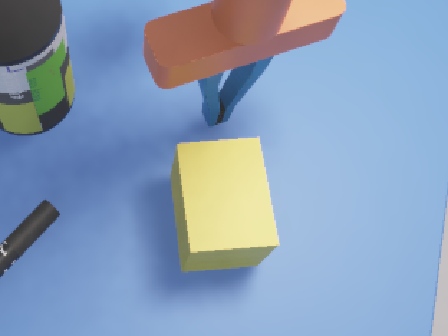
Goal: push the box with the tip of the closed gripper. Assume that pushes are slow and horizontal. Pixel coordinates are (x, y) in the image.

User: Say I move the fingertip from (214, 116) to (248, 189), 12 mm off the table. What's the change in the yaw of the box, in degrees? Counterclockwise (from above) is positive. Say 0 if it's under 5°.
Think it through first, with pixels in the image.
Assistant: In the image, it goes mostly down.
The center of mass is at (219, 206). Projected to the push's height, it's at (215, 214).
The push's line passes right of the center of mass.
Pushing down, right of the center of mass, turns it clockwise.
Answer: -20
